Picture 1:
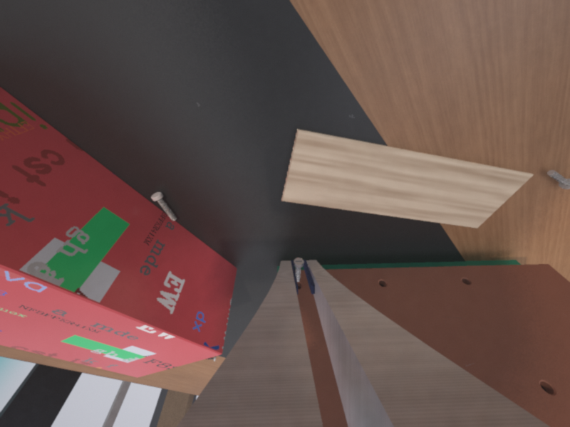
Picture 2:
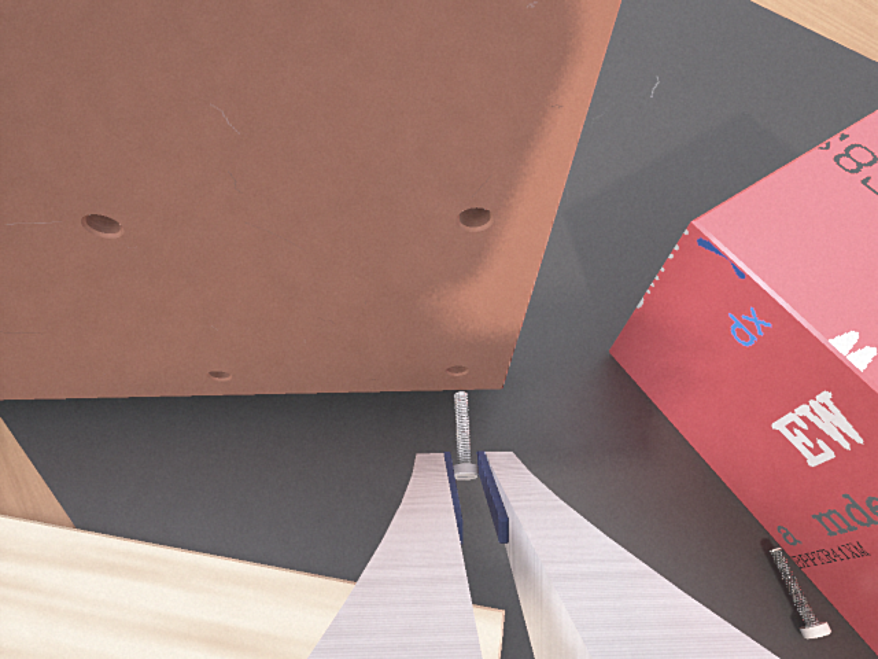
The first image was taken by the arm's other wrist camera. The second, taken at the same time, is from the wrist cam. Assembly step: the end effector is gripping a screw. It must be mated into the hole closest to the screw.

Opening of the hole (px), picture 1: (298, 285)
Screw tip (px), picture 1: (297, 280)
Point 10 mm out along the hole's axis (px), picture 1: (298, 276)
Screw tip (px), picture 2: (460, 394)
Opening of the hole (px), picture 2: (457, 371)
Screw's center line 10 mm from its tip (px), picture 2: (463, 437)
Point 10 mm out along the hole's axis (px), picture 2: (459, 413)
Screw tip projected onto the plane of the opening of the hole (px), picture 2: (459, 371)
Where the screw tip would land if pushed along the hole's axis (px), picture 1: (297, 284)
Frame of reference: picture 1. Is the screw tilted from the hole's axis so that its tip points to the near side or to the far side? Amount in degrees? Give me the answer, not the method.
0 degrees
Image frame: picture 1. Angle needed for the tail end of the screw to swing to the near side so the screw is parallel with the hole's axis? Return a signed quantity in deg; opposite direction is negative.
0
